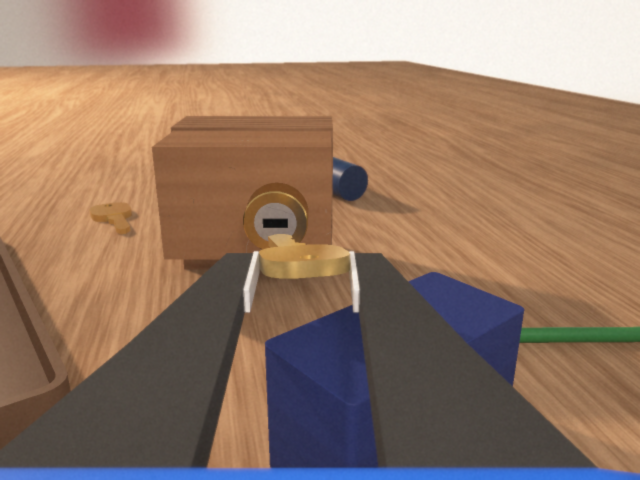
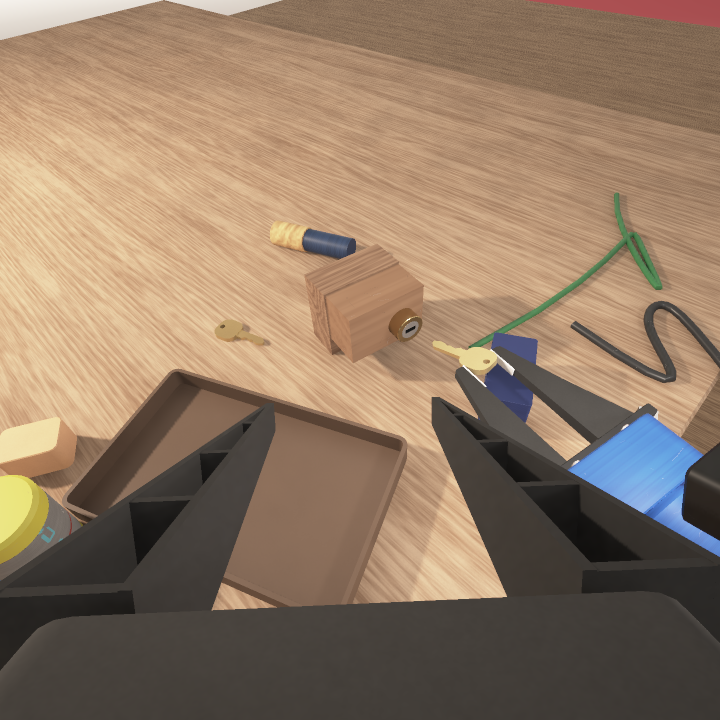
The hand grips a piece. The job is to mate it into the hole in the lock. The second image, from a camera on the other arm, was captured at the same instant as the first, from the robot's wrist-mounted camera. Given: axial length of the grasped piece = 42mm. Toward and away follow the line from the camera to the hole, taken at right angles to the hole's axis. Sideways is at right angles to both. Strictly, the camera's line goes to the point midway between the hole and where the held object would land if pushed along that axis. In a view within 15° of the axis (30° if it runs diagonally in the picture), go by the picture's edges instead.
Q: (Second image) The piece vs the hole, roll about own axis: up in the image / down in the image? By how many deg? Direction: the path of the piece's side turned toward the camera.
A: 0.0 degrees
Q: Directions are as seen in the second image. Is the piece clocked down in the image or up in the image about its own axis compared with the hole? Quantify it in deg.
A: 0.0 degrees
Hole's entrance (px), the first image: (275, 223)
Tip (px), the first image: (279, 238)
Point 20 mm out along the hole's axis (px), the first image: (270, 247)
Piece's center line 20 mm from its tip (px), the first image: (293, 250)
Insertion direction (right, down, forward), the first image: [0.00, -0.36, 0.93]
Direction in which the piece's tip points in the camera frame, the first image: [-0.23, -0.15, 0.96]
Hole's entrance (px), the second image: (410, 329)
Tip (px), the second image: (433, 343)
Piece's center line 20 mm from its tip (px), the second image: (460, 353)
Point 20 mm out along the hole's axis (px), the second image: (429, 347)
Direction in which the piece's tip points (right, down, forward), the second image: [-0.70, -0.33, 0.63]
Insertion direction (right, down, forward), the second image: [-0.54, -0.61, 0.58]
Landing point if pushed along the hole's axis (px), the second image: (413, 325)
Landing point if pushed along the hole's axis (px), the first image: (283, 215)
